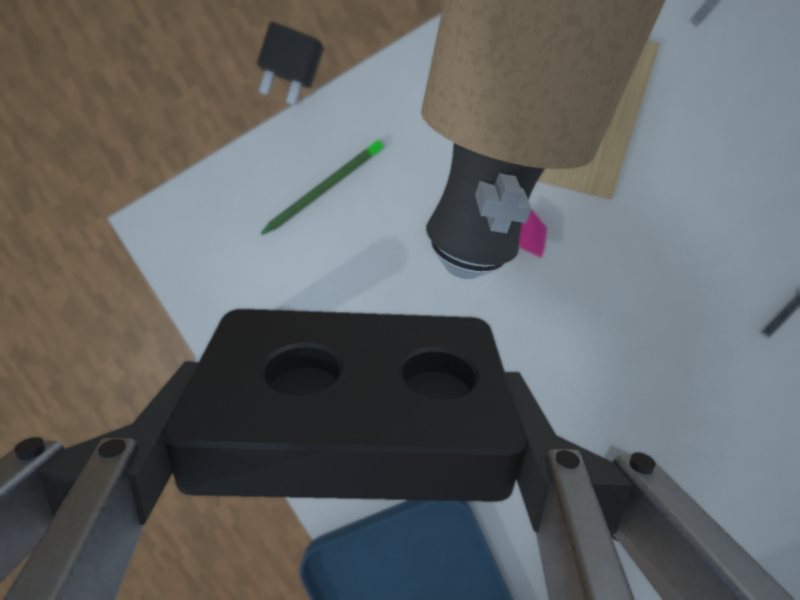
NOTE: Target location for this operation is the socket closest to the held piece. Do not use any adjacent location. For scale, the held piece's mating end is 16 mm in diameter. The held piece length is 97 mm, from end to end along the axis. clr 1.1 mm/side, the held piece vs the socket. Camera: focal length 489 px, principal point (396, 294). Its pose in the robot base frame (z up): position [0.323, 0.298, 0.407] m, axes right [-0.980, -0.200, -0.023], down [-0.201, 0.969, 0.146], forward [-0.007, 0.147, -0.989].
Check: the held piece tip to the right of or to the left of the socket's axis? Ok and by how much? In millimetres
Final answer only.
Right, 2.1 mm
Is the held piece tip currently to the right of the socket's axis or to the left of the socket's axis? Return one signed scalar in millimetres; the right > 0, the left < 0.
2.1
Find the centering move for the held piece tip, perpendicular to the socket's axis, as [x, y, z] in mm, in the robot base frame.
[2.1, -0.1, -0.9]
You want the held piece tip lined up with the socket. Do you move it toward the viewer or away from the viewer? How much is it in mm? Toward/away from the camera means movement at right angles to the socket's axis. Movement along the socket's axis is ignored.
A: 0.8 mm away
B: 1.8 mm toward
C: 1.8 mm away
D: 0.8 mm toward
A
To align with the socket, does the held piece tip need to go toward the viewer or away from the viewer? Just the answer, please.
Away
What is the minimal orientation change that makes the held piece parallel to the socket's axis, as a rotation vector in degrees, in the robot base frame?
[7, 4, 7]
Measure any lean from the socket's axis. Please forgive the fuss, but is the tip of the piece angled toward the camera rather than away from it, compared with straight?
No
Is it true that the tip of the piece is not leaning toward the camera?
Yes
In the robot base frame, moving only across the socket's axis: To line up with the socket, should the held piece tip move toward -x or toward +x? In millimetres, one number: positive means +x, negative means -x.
2.1
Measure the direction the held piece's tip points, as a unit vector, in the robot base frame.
[0.02, 0.87, -0.49]
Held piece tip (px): (462, 267)
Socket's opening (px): (439, 371)
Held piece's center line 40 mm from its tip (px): (526, 71)
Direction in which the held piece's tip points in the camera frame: [-0.18, 0.77, 0.62]
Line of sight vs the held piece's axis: 57°
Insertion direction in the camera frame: [-0.05, 0.85, 0.52]
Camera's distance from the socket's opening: 12.3 cm
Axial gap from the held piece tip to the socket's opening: 29.8 mm
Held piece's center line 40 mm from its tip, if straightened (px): (491, 61)
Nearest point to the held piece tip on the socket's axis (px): (452, 264)
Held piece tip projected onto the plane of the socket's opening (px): (447, 374)
